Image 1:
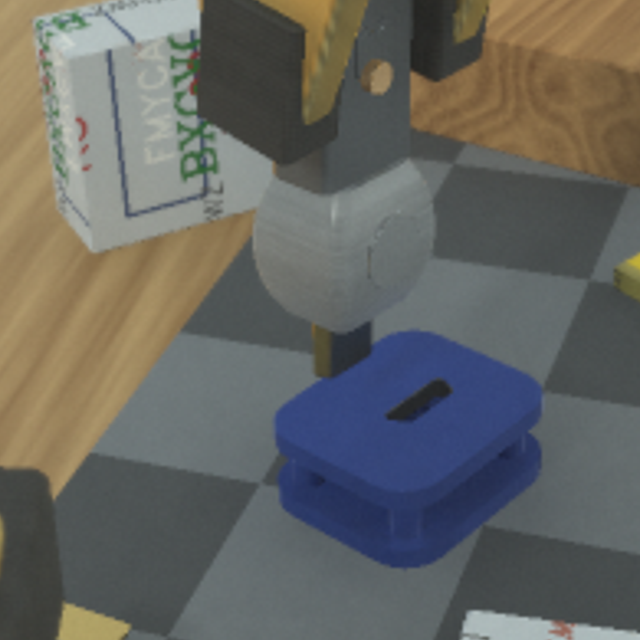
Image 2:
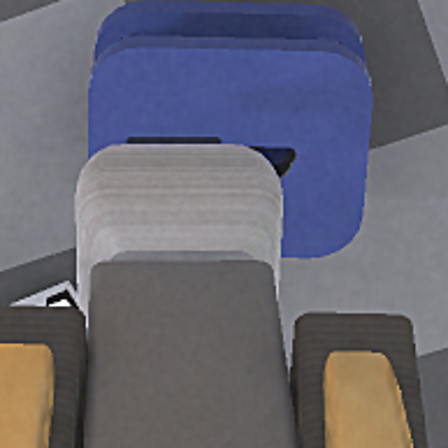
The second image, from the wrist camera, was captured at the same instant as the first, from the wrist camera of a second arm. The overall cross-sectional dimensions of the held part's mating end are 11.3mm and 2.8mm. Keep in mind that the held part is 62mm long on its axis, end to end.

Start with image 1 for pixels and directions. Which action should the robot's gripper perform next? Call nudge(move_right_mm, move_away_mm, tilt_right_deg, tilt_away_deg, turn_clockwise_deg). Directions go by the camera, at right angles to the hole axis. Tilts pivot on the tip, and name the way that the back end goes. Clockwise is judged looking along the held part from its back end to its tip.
nudge(11.1, 2.0, -2, -2, 0)
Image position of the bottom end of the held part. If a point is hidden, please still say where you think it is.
(345, 363)
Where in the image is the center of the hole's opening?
(421, 401)
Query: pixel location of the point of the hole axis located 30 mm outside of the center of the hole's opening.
(417, 228)
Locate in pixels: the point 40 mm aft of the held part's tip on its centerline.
(343, 115)
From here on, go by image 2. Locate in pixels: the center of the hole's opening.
(244, 162)
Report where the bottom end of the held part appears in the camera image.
(173, 146)
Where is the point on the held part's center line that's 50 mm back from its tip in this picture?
(187, 410)
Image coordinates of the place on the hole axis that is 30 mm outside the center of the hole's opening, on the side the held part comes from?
(248, 297)
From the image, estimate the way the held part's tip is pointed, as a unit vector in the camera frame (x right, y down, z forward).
[-0.03, -0.49, 0.87]
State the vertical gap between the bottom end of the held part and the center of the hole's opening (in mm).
8.7 mm
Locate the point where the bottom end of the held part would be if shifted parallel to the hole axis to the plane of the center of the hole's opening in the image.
(175, 112)
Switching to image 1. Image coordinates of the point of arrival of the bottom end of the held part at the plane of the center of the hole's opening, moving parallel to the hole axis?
(347, 411)
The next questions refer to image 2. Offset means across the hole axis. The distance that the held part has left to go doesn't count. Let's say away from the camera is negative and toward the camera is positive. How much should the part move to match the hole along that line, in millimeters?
-7.1 mm
